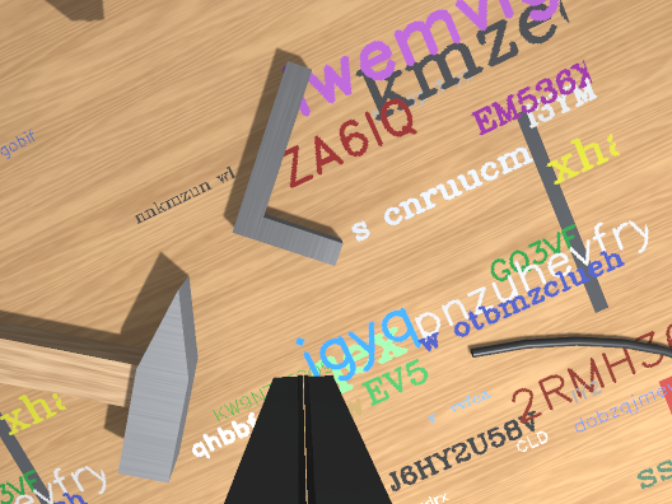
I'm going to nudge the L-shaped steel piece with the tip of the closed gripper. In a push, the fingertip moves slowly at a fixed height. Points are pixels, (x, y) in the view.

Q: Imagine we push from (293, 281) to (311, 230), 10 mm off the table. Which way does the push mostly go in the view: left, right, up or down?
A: up

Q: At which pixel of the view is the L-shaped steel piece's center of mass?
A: (280, 181)

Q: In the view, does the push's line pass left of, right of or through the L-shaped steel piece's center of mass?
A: Right of it

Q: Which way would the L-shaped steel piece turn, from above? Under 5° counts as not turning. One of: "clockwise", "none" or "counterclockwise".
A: counterclockwise
